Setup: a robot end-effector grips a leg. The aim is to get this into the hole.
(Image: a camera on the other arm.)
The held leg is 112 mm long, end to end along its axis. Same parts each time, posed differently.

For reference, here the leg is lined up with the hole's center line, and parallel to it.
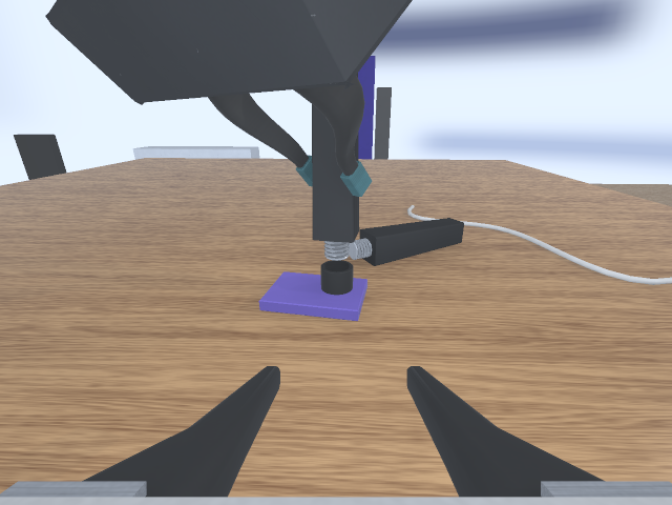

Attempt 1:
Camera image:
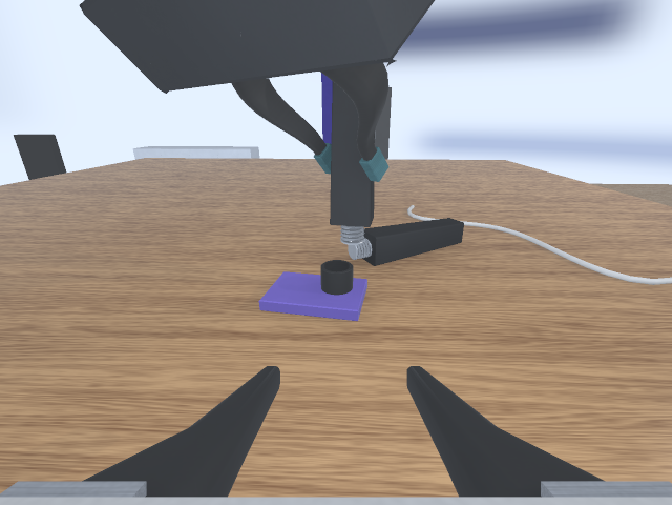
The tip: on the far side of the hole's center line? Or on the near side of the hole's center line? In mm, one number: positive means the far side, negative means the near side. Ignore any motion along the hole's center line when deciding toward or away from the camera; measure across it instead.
10.3
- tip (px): (352, 241)
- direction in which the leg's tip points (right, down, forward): [0.00, 0.92, 0.38]
